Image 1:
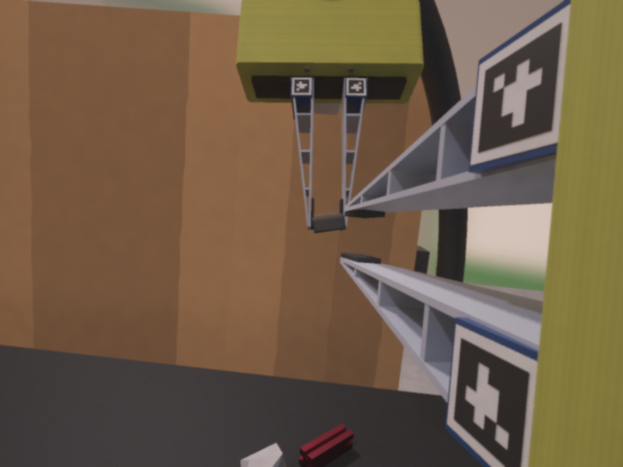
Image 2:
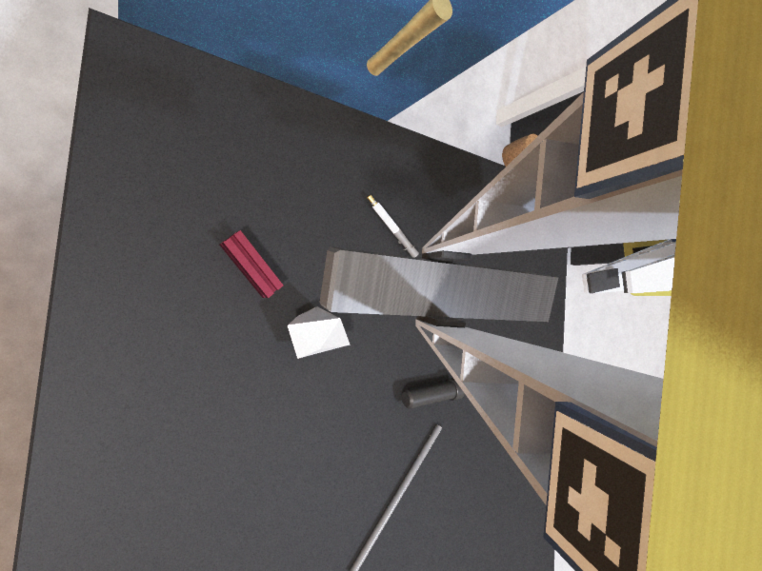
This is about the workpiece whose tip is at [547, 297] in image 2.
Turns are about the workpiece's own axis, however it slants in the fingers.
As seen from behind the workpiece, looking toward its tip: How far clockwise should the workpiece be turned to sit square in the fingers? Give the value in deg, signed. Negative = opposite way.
-9
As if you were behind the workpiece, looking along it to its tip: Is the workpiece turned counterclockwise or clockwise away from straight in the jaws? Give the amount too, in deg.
Clockwise, 9°
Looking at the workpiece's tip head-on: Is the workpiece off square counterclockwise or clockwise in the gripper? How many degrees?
Counterclockwise, 9°
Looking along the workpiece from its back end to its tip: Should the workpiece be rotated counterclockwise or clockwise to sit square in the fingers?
Counterclockwise
